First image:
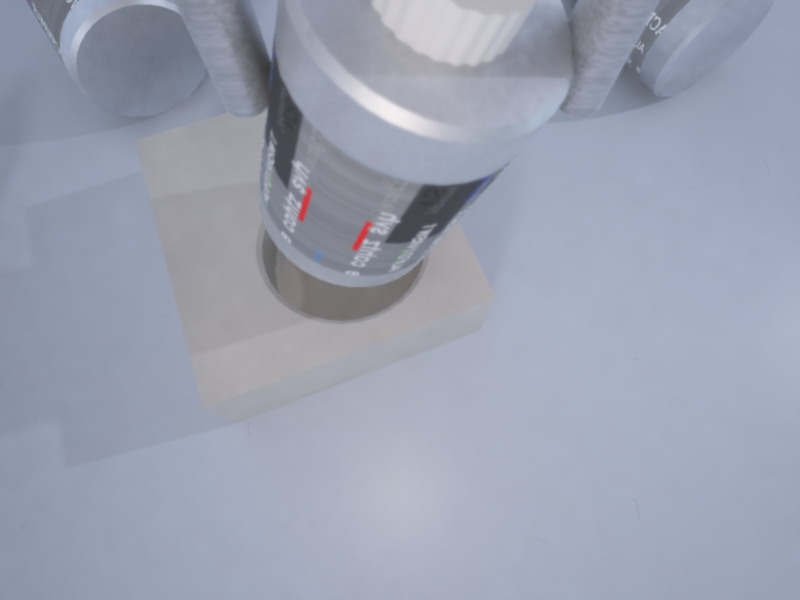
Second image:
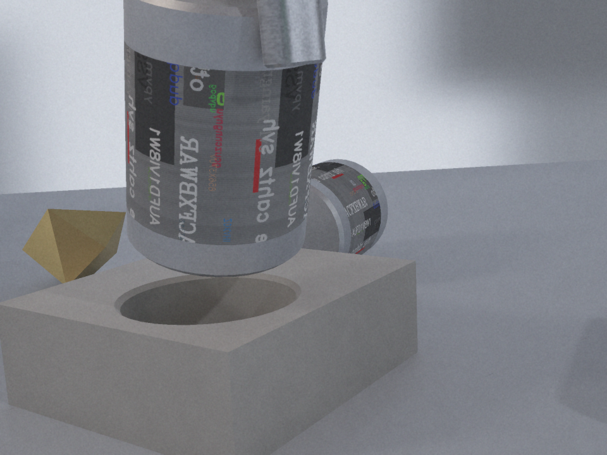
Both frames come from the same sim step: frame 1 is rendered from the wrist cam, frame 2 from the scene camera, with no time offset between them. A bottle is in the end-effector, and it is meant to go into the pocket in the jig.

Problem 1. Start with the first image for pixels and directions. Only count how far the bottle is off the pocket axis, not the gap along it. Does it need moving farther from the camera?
No.

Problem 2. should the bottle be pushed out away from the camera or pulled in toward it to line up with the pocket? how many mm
pulled in toward the camera, 2 mm

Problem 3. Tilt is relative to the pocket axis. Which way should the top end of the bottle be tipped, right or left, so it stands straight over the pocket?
It should be tipped left.

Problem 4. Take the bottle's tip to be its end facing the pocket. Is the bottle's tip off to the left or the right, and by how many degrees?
The left, 16°

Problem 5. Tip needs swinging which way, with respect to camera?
Toward the camera.

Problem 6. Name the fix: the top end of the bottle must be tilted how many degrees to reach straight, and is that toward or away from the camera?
6 degrees away from the camera

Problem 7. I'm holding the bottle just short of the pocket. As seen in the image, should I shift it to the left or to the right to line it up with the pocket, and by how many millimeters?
To the left, 5 mm

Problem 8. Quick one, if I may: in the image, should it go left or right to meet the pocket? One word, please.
left
